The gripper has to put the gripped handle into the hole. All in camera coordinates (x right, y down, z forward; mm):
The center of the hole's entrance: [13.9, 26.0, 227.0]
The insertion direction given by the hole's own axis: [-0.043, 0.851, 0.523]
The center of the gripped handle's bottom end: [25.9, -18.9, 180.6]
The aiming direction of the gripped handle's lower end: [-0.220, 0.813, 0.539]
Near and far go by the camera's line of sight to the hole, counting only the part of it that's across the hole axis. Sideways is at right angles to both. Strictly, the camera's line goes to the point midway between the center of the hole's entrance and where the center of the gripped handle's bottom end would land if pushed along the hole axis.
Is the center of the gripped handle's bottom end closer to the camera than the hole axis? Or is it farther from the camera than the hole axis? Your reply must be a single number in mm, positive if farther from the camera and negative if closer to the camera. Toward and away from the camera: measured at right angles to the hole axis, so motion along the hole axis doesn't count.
-14
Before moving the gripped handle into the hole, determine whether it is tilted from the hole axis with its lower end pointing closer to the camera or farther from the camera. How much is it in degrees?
0°
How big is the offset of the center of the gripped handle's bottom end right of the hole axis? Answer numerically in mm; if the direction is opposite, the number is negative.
11
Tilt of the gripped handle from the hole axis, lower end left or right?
Left
